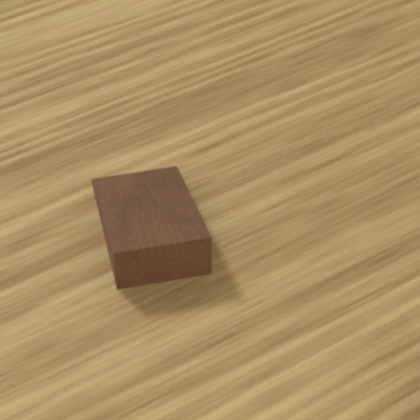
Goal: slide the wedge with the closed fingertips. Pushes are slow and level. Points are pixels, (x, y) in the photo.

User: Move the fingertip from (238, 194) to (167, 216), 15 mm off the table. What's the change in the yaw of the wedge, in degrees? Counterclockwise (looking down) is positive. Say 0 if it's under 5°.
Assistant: 0
